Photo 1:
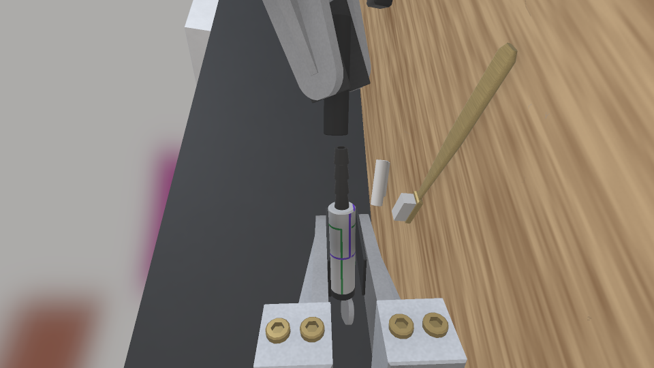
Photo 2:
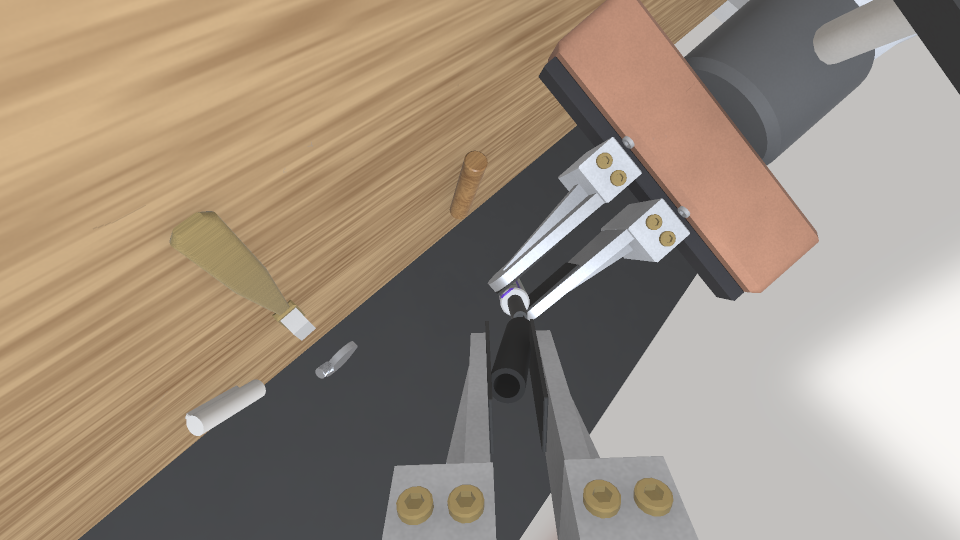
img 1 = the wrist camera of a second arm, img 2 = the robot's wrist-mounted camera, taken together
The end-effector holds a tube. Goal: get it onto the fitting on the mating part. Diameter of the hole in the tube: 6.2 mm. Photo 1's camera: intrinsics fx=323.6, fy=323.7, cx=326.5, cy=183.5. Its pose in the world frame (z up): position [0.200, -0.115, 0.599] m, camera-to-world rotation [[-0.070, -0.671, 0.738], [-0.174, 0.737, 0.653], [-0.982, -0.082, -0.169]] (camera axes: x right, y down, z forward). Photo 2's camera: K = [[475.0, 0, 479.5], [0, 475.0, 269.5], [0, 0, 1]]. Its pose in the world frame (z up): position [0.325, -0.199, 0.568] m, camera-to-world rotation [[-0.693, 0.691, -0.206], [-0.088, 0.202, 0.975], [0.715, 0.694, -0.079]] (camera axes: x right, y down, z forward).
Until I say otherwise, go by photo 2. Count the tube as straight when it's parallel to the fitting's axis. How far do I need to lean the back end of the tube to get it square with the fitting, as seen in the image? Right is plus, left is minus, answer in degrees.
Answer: 10°

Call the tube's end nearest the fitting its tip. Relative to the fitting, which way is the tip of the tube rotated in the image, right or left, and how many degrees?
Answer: Right, 10 degrees

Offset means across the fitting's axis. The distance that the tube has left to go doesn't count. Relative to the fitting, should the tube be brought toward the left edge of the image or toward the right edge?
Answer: It should be brought toward the right edge.

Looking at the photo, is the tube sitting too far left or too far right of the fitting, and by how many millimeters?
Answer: Too far left, 1.3 mm

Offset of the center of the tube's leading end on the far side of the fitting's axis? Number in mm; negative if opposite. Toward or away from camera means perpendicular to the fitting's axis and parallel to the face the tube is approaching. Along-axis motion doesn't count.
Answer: 2.6

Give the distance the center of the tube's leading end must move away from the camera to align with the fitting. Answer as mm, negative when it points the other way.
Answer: -2.6

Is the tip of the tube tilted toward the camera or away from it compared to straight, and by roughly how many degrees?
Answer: Toward the camera, 2°

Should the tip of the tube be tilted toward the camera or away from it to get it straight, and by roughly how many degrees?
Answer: Away from the camera, 2°

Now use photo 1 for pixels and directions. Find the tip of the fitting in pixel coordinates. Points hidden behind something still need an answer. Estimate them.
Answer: (341, 147)

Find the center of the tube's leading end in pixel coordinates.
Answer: (335, 134)

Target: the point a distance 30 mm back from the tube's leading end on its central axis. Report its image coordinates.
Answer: (337, 45)

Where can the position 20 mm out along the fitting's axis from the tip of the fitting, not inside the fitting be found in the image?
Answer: (340, 90)

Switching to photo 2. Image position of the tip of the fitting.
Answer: (520, 318)

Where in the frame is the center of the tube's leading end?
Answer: (520, 330)

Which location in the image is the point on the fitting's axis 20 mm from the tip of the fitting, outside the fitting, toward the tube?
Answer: (526, 335)

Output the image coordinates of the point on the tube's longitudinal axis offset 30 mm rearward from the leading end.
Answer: (510, 370)

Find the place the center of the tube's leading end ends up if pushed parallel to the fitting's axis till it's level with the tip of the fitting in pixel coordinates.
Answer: (518, 326)

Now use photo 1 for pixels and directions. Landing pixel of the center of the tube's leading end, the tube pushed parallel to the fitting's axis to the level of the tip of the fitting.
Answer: (335, 145)
